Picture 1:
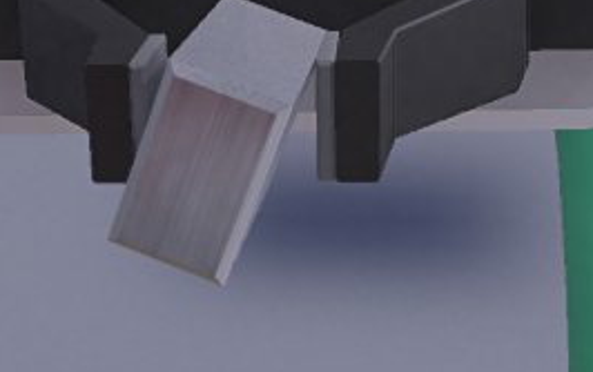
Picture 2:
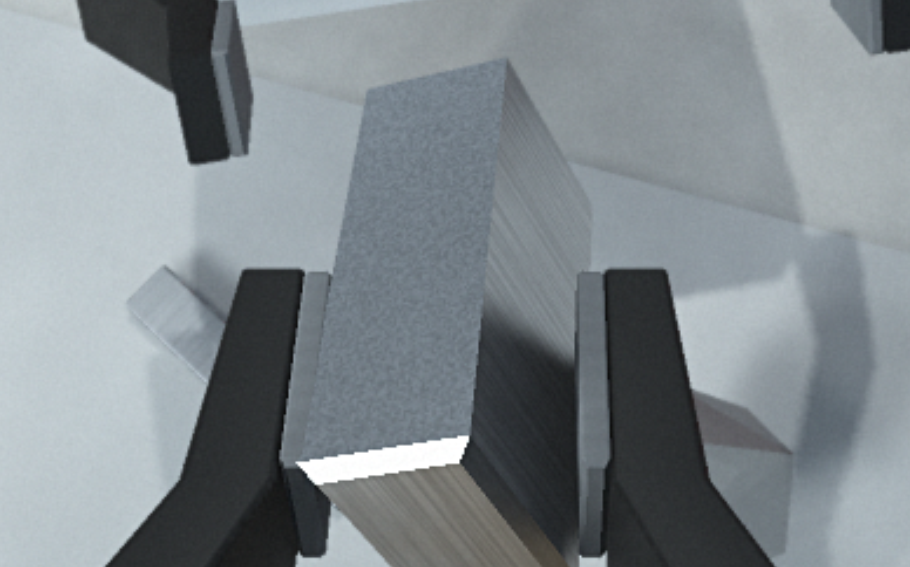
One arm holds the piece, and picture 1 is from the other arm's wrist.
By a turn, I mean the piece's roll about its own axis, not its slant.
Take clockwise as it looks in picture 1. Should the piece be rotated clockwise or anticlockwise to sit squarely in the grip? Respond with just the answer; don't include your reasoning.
anticlockwise

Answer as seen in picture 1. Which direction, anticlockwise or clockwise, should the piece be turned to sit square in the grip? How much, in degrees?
anticlockwise, 21.5 degrees
